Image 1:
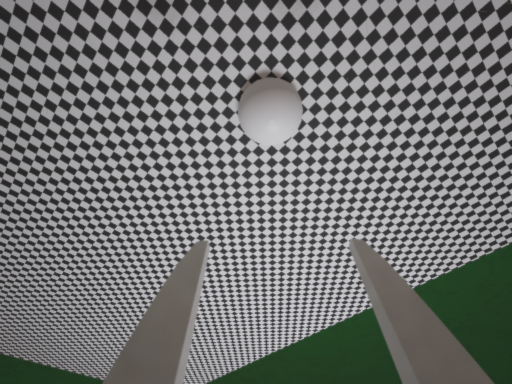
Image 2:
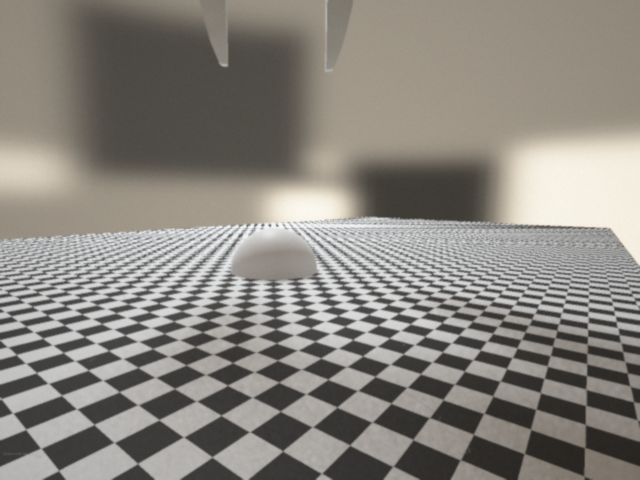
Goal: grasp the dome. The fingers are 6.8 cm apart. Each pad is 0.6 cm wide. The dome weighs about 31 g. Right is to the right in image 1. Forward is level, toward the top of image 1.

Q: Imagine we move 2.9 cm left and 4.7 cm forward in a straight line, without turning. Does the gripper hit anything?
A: No.
